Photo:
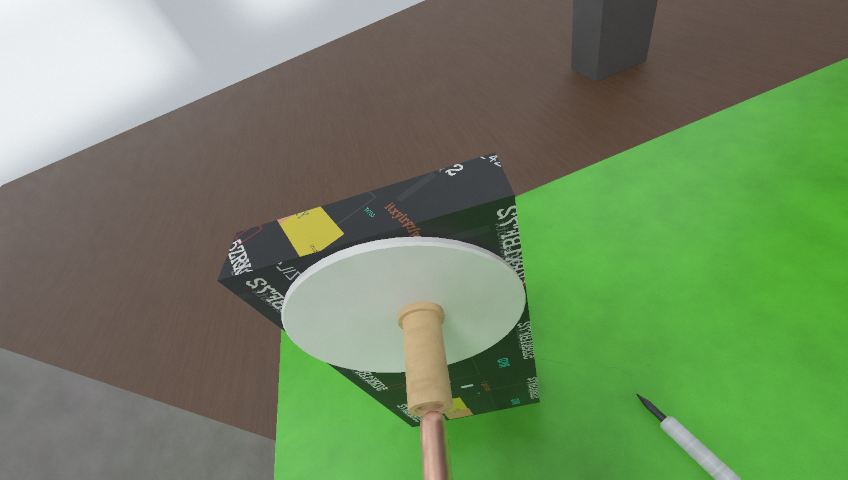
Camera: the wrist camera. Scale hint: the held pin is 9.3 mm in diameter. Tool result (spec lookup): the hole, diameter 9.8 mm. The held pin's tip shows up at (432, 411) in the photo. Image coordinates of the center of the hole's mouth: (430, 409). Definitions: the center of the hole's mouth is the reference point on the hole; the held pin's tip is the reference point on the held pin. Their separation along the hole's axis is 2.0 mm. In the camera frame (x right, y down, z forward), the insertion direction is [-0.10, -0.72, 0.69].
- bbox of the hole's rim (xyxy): [417, 404, 443, 413]
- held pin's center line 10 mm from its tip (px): (434, 443)
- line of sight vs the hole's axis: 74°
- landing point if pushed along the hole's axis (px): (431, 405)
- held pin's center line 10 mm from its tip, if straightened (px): (435, 443)
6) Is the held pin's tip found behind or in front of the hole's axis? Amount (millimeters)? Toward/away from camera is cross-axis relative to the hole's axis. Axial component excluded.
4.7 mm in front
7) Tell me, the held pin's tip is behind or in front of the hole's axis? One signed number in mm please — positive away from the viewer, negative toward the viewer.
-4.7
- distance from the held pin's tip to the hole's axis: 4.7 mm
